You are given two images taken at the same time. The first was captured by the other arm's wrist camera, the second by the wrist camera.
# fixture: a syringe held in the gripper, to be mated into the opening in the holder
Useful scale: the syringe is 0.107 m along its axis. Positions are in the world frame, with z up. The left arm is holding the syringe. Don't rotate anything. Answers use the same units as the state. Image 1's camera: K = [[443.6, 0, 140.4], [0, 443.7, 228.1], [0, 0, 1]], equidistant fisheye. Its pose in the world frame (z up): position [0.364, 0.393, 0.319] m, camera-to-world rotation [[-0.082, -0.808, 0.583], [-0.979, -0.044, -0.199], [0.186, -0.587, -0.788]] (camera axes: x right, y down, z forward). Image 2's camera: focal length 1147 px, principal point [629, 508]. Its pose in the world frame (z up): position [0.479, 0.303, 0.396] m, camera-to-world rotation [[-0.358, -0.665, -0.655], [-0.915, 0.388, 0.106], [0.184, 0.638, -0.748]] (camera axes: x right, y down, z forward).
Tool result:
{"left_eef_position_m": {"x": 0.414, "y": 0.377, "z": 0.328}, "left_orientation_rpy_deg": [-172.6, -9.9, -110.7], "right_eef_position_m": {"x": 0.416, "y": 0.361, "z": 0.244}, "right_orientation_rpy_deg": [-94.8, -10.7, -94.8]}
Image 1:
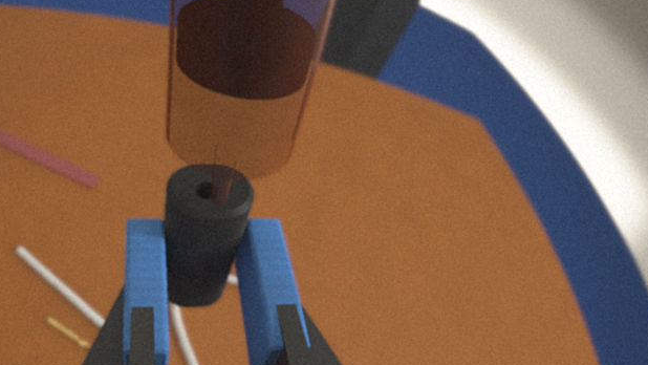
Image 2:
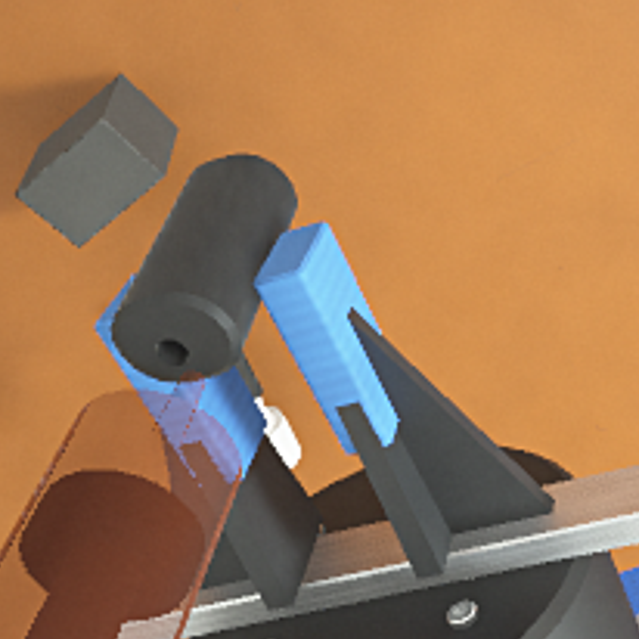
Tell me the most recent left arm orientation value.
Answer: [-172.6, -9.9, -110.7]
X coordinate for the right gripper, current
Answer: 0.416
